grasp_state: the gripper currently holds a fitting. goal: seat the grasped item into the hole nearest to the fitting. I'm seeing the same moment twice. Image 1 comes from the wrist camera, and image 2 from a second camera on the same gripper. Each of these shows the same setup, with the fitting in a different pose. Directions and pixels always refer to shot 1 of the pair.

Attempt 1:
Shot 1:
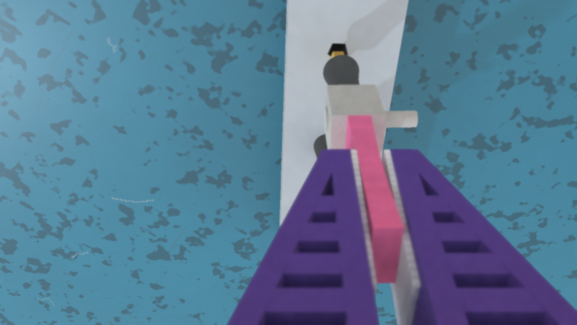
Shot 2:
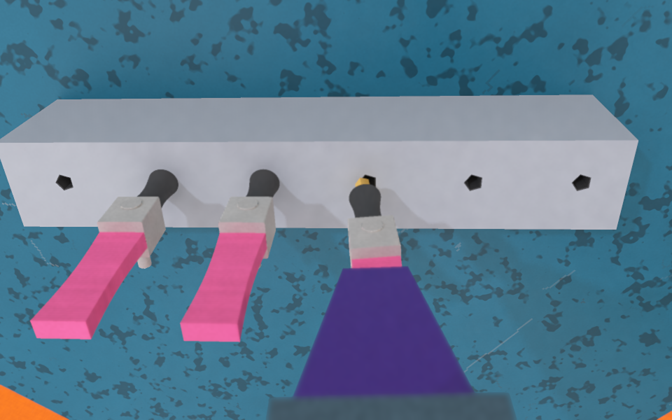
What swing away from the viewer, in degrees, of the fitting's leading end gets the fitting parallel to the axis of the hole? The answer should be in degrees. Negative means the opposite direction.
-5

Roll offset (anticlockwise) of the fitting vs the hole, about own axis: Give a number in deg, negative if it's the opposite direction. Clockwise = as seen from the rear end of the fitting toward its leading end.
2

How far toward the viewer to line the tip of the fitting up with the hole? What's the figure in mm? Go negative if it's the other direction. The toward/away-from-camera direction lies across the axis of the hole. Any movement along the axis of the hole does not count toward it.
1.5
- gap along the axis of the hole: 0.3 mm

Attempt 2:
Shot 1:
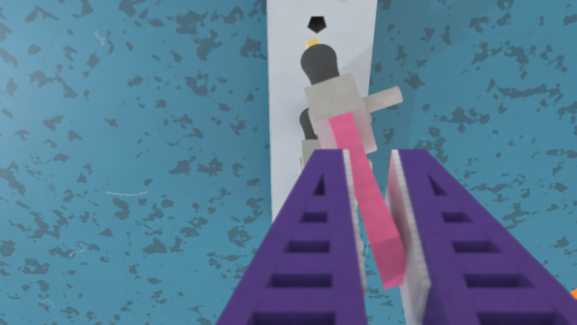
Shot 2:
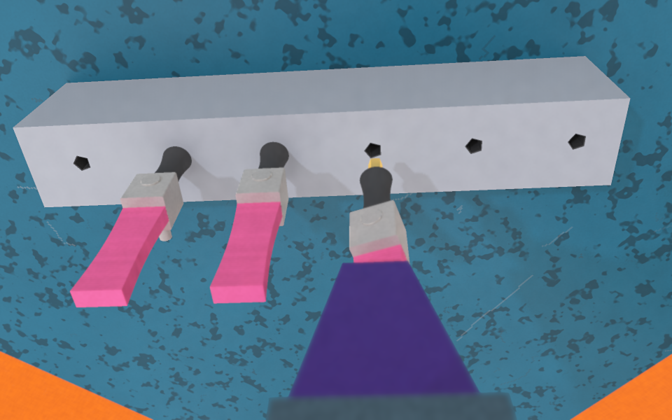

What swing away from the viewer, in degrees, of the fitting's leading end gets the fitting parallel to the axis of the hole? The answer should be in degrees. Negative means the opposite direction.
1

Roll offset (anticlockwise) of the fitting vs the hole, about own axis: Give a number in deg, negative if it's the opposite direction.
17

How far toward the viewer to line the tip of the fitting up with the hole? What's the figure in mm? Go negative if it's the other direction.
-0.7
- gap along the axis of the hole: 11.4 mm

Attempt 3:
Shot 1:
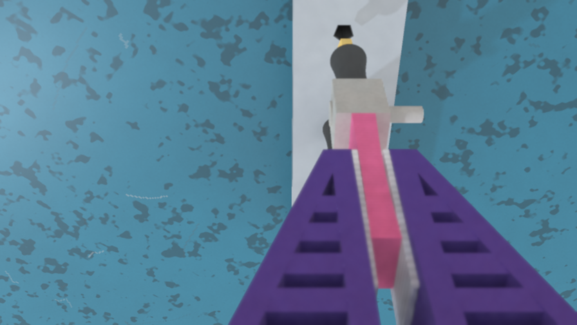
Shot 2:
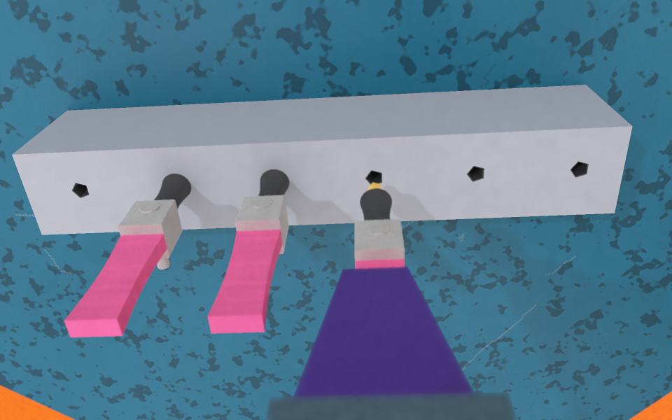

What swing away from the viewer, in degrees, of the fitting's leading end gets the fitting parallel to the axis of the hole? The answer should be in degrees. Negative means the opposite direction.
0

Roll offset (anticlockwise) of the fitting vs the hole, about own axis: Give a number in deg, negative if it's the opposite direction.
0

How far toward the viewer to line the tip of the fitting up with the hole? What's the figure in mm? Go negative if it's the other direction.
0.0
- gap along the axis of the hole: 6.1 mm

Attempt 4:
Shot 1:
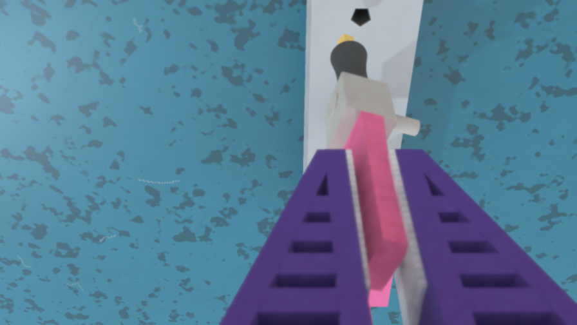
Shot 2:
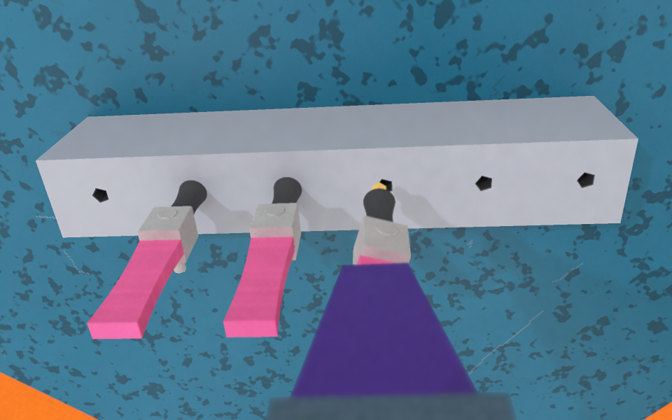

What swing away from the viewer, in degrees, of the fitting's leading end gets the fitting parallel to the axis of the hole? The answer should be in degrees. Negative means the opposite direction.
0

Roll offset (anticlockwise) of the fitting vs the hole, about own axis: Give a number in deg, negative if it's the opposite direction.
-17

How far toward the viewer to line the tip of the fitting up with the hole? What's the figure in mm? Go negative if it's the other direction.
0.6
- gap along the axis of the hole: 9.0 mm
